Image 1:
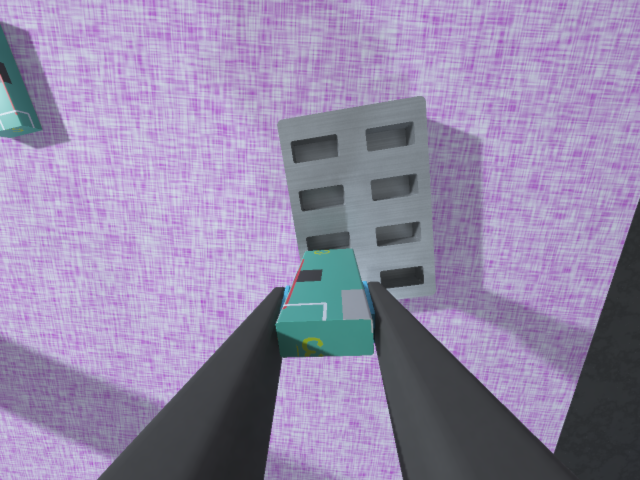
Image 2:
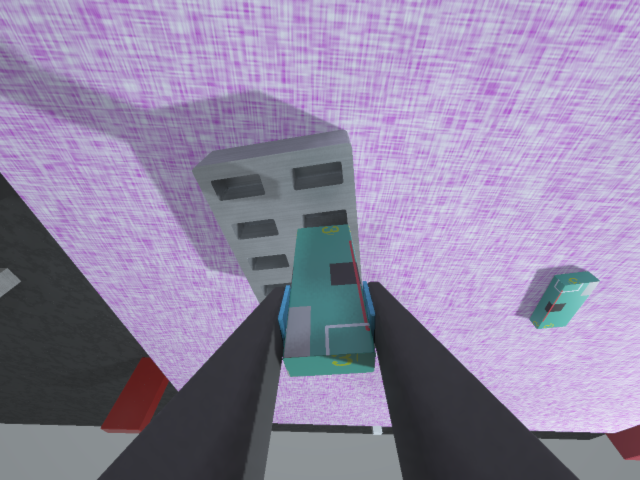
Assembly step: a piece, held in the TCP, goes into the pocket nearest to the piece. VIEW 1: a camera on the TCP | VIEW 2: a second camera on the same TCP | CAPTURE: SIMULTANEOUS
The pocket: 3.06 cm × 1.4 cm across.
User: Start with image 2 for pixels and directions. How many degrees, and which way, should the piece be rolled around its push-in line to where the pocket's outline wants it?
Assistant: 4° counterclockwise.
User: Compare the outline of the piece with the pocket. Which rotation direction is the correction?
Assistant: Counterclockwise
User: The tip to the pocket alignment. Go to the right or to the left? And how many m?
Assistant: right, 0.0005 m
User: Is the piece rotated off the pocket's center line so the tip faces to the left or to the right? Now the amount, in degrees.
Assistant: left, 1 degree
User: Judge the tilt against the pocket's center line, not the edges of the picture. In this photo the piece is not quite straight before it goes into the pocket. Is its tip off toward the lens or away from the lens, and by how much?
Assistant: Away from the lens, 2°
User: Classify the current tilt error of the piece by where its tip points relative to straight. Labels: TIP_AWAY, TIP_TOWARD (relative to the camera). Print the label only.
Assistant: TIP_AWAY
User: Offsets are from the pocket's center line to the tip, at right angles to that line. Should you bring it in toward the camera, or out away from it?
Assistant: Out away from it
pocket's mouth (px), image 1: [328, 243]
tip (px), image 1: [329, 259]
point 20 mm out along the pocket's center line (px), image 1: [328, 250]
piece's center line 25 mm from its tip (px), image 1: [328, 275]
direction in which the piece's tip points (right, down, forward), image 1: [0.06, -0.25, 0.97]
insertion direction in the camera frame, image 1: [0.03, -0.20, 0.98]
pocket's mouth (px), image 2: [324, 220]
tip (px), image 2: [323, 235]
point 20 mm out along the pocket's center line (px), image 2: [324, 239]
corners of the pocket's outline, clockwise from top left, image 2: [300, 215], [346, 209], [348, 226], [304, 231]
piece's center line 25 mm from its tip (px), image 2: [325, 264]
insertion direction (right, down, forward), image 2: [0.01, -0.62, 0.78]
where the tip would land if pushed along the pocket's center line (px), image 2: [323, 214]
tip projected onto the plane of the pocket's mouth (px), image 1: [329, 250]
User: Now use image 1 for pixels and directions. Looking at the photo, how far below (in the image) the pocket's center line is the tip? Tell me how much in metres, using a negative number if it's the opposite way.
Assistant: 0.0050
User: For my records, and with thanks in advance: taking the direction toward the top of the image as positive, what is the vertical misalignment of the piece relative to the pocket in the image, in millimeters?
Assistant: -5.0 mm
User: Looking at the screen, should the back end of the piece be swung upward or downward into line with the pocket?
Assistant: upward
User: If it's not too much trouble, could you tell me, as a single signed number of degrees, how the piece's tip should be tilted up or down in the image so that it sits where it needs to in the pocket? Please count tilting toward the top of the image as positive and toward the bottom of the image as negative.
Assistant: -2°
